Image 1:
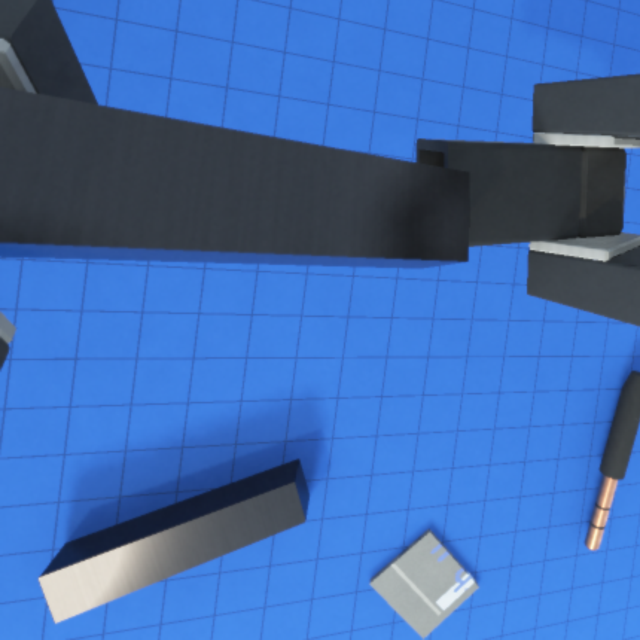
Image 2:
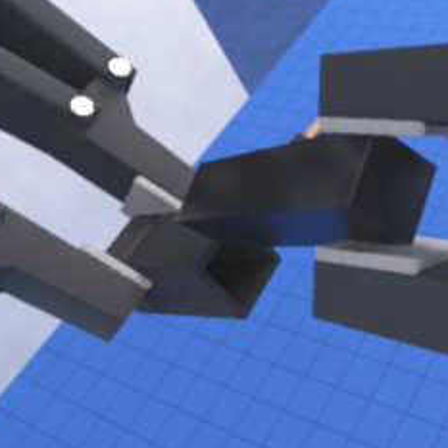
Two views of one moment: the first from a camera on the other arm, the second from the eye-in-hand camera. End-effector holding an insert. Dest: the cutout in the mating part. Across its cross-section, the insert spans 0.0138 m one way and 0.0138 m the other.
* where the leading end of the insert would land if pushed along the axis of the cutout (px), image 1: (460, 221)
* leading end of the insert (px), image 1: (445, 222)
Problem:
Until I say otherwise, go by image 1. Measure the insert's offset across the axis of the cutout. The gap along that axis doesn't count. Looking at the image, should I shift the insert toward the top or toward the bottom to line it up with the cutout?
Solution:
Shift it toward the top of the image.
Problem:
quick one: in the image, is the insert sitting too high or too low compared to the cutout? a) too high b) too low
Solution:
b
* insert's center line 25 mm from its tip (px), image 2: (274, 199)
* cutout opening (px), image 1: (430, 190)
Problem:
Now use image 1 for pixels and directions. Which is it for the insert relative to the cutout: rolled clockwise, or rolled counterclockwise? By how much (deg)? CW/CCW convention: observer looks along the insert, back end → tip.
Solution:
16.4° counterclockwise
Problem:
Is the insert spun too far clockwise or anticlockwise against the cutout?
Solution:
anticlockwise
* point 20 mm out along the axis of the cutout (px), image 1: (309, 192)
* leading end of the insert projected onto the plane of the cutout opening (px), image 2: (207, 206)
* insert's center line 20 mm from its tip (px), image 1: (313, 209)
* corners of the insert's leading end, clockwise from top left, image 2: (199, 163), (252, 191), (229, 247), (173, 221)
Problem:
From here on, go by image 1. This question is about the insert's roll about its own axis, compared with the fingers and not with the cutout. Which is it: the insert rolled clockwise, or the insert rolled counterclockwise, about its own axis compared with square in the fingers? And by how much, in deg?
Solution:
28.3° clockwise
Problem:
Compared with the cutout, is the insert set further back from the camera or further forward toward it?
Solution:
Further forward
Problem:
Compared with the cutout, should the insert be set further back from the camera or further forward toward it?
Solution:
Further back
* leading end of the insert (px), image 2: (214, 206)
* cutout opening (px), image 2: (241, 264)
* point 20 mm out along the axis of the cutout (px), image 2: (306, 264)
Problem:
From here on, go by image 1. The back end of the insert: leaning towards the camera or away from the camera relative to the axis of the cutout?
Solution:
towards
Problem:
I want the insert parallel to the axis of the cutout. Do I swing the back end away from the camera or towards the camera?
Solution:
away
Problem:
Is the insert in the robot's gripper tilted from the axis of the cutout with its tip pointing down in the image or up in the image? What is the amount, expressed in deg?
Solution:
8.0° down
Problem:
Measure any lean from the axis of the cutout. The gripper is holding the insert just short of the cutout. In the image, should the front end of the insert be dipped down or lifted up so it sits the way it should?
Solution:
up
